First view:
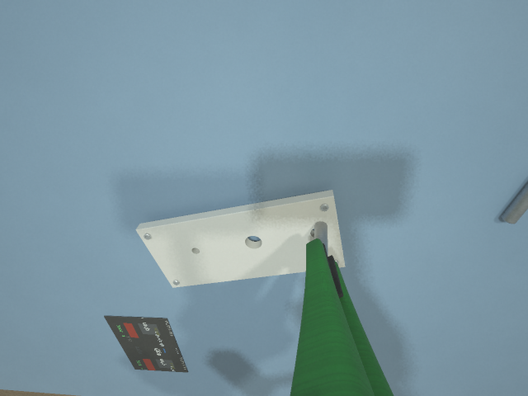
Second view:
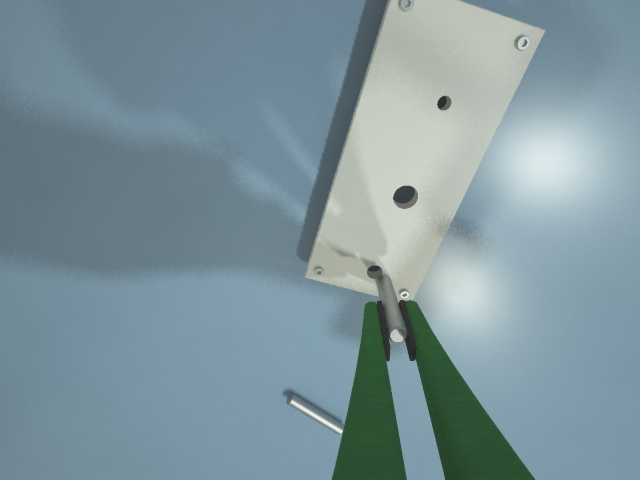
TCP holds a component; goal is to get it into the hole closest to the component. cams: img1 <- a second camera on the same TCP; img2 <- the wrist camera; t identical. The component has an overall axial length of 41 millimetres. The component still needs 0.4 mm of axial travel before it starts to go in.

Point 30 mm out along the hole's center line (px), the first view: [320, 274]
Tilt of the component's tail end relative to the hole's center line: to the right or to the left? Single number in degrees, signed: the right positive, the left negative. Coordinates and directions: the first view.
-4
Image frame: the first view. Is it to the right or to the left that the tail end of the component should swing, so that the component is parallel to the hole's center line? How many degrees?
4° right
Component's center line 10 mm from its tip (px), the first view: [320, 238]
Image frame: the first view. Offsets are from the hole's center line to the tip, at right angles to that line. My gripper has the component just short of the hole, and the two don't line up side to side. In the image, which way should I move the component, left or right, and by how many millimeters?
Left, 2.6 mm
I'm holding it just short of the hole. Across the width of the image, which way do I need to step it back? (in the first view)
To the left.
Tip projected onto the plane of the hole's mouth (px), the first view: [320, 225]
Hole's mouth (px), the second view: [374, 272]
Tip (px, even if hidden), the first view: [320, 225]
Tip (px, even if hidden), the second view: [383, 280]
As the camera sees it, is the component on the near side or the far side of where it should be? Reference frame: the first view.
the near side
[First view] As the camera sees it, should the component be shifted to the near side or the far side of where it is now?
the far side
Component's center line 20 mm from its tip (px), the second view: [389, 304]
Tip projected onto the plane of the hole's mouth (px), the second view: [383, 280]
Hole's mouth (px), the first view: [316, 233]
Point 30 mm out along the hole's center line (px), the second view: [382, 313]
